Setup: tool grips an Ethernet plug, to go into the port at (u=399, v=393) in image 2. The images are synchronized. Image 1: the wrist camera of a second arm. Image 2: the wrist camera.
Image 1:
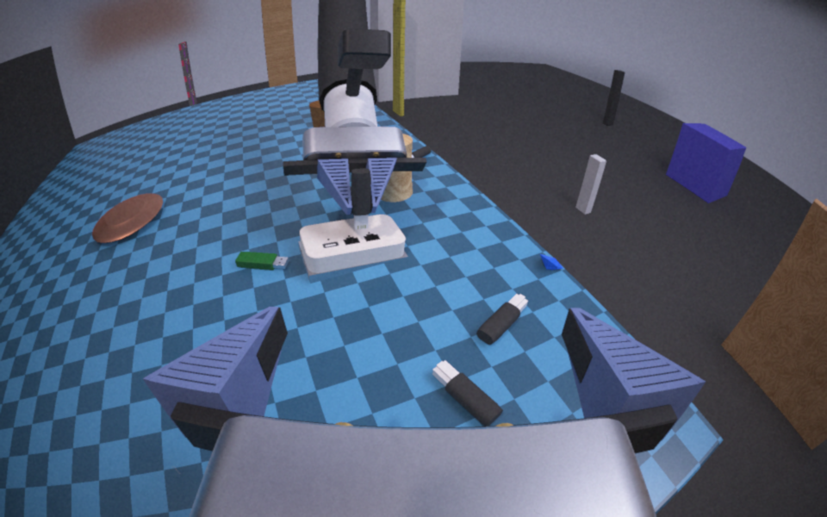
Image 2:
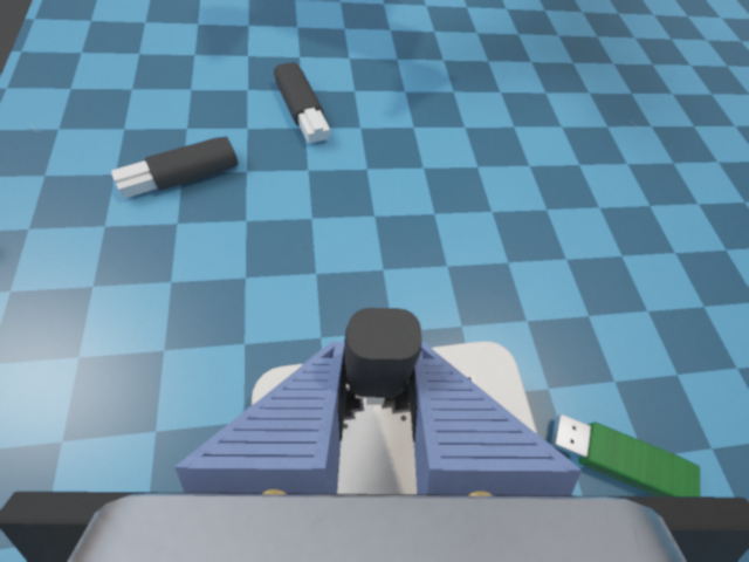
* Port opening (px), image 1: (351, 241)
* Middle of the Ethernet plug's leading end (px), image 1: (361, 227)
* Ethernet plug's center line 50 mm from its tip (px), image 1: (361, 175)
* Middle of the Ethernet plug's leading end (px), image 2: (374, 387)
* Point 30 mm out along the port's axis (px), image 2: (406, 367)
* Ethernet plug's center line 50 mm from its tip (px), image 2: (383, 338)
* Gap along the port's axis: 13 mm
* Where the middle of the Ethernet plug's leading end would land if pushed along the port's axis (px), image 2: (374, 397)
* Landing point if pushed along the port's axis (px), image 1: (360, 239)
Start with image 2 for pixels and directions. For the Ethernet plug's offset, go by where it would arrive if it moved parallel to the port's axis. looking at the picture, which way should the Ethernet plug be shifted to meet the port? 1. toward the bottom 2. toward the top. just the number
2
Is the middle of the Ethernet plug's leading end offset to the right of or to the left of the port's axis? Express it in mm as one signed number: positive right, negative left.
-9
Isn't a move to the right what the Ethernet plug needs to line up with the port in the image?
Yes
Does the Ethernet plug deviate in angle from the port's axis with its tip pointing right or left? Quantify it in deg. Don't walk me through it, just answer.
Left, 2°
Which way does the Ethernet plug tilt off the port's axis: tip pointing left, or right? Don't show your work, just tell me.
Left
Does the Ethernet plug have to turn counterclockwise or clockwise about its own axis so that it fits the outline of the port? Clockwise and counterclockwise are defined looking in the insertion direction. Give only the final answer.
Counterclockwise
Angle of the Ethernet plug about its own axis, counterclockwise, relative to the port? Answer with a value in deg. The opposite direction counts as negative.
-8
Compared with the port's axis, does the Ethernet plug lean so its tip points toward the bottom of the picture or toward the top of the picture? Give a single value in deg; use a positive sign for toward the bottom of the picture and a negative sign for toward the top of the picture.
-3
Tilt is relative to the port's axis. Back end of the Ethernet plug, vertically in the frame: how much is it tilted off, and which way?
3°, down
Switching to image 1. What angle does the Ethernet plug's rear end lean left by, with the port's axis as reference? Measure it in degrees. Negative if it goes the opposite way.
2
